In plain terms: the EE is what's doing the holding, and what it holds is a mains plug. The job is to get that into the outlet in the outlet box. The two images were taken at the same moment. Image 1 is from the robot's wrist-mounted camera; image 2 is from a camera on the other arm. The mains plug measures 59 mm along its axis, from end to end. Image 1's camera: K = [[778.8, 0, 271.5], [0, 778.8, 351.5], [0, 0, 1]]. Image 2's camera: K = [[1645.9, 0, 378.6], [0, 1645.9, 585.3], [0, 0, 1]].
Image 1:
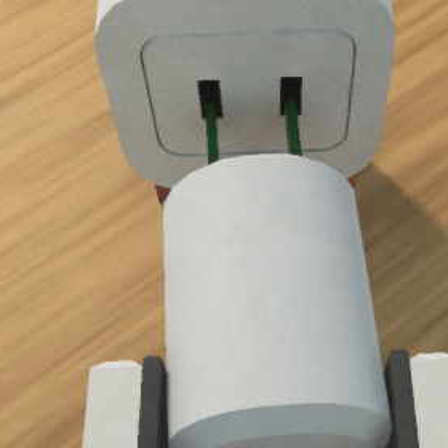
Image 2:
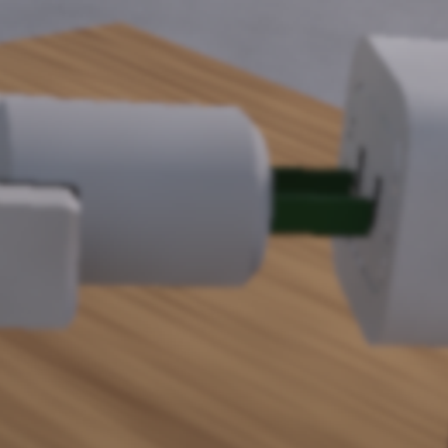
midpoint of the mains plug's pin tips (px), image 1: [250, 113]
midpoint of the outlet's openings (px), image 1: [250, 98]
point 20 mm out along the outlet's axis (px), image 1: [254, 199]
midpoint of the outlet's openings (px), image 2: [367, 186]
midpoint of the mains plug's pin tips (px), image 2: [362, 202]
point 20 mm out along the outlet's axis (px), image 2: [245, 180]
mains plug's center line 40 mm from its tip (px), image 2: [116, 194]
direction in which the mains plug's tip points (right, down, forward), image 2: [0.96, -0.04, 0.29]
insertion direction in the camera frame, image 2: [0.97, -0.01, 0.25]
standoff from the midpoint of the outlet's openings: 0.4 mm
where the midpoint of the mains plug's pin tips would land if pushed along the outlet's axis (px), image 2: [365, 202]
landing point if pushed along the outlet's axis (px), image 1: [250, 111]
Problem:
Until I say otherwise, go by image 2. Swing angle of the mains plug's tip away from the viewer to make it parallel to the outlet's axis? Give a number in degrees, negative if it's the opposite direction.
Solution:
-2
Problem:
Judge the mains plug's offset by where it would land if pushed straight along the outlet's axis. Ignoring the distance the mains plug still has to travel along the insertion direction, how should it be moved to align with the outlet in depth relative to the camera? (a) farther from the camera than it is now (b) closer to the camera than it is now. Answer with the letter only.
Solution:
b
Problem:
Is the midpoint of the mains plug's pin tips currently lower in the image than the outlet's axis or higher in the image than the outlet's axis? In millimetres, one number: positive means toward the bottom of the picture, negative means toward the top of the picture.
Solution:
2.6
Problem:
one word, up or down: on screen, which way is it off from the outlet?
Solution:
down
